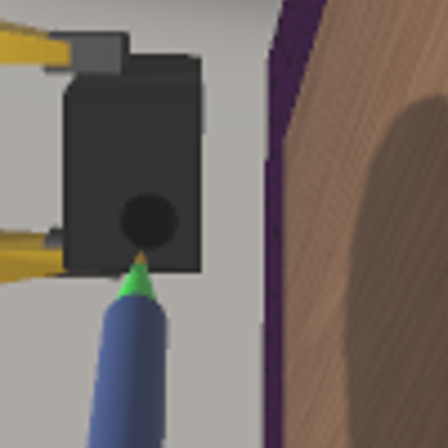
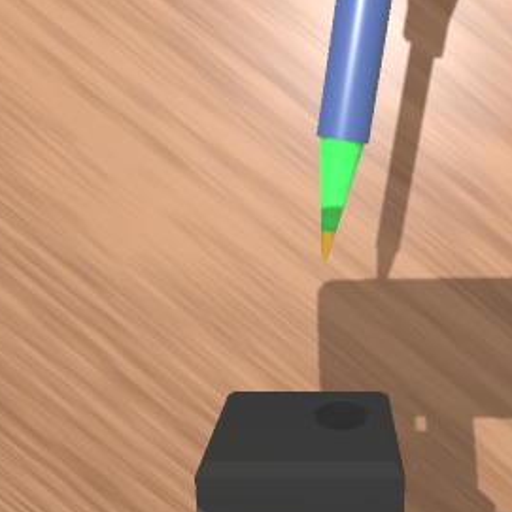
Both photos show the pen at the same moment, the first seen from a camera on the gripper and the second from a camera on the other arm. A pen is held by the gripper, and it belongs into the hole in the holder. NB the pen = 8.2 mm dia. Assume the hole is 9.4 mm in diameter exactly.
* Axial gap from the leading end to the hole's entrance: 27 mm
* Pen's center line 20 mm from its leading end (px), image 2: (343, 135)
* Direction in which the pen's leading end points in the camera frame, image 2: [-0.15, 0.97, 0.18]
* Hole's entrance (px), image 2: (340, 413)
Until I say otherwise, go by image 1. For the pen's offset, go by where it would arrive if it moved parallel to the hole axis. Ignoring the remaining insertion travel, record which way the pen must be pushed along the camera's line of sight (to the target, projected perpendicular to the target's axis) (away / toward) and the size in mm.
Away, 3 mm
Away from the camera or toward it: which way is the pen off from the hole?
toward
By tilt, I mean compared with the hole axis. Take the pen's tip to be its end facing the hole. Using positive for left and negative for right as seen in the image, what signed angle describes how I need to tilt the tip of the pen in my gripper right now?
-2°
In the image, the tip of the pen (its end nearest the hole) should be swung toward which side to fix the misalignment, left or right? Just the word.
right
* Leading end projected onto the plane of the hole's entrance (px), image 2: (324, 413)
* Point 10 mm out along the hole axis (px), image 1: (146, 239)
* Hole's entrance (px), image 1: (148, 221)
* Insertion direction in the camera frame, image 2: [0.00, 0.98, 0.20]
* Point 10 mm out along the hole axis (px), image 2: (341, 359)
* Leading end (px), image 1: (140, 255)
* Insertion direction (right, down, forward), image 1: [0.01, -0.09, 1.00]
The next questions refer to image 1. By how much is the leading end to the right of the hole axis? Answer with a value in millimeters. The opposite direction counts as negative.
-1
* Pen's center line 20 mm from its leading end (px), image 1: (135, 326)
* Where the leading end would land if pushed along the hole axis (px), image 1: (147, 205)
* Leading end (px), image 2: (324, 259)
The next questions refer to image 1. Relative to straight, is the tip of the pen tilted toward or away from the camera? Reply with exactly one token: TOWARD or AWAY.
TOWARD
